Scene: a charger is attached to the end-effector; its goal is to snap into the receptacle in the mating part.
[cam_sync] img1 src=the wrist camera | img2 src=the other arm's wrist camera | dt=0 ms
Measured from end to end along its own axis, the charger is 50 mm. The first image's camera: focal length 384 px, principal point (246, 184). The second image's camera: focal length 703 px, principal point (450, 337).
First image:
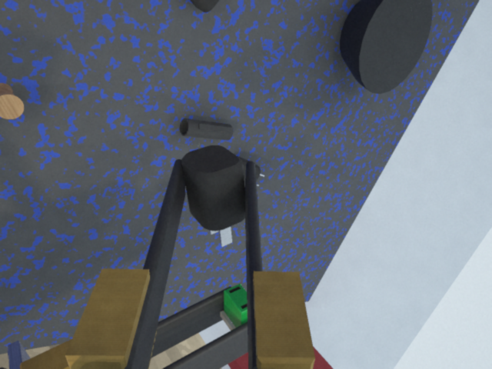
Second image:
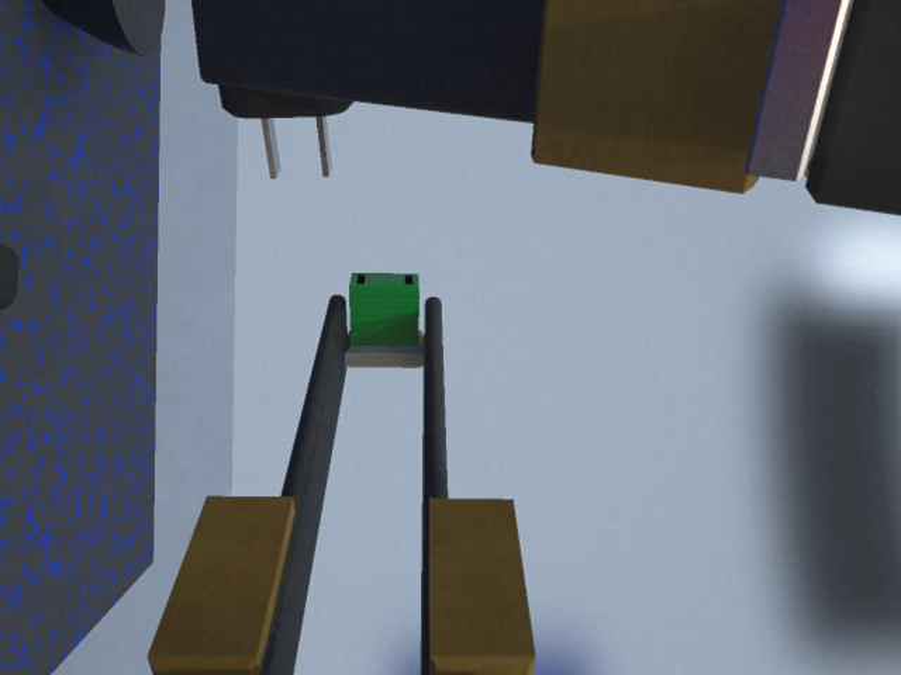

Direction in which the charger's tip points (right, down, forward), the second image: [0.02, 0.86, 0.51]
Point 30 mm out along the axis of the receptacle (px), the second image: (384, 167)
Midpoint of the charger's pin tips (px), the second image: (301, 174)
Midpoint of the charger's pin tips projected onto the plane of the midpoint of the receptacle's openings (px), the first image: (220, 275)
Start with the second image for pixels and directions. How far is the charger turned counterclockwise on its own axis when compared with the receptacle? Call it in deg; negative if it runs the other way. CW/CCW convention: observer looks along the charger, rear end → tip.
-1.3
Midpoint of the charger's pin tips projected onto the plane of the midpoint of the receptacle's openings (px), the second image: (307, 280)
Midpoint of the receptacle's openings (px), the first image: (240, 297)
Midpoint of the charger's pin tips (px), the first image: (221, 238)
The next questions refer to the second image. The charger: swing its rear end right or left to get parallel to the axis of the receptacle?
Right
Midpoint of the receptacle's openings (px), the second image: (384, 279)
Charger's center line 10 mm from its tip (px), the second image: (296, 133)
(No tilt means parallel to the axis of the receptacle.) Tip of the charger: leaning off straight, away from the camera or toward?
Away
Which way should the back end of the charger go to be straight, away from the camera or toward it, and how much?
Away from the camera, 4.2 degrees.
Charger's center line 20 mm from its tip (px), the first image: (217, 208)
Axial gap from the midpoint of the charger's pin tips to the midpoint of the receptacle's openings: 28 mm
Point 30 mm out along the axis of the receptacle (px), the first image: (242, 256)
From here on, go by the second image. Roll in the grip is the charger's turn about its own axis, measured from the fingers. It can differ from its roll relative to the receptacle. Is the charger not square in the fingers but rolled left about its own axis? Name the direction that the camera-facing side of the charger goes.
No
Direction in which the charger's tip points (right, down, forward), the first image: [0.06, 0.85, 0.52]
